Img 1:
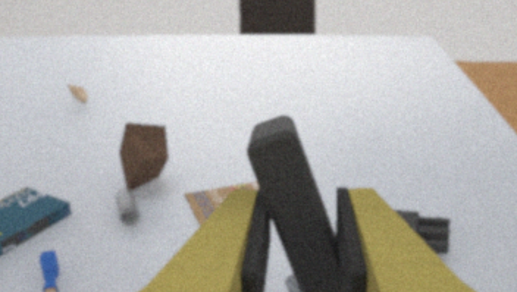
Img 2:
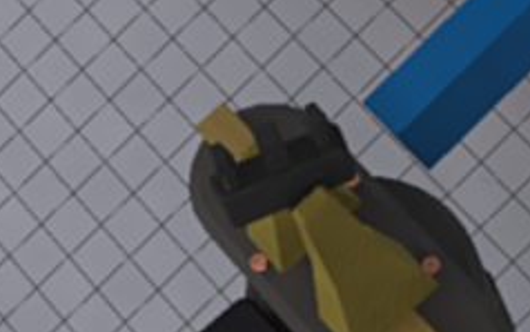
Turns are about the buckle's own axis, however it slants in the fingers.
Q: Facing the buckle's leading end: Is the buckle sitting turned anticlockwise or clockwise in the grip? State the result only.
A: Clockwise
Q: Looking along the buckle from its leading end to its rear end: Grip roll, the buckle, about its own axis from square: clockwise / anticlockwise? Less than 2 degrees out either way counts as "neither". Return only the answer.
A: Clockwise
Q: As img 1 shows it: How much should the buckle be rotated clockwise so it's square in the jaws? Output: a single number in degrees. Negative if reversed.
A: +19
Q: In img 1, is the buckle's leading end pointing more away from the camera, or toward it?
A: Away
